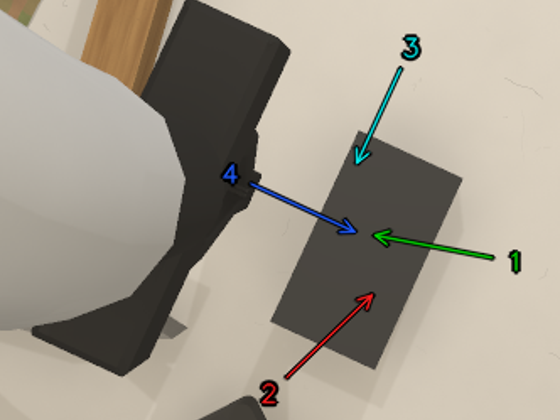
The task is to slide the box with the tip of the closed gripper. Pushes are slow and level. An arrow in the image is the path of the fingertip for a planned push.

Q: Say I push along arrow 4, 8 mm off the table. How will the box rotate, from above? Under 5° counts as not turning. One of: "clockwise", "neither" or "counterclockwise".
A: neither
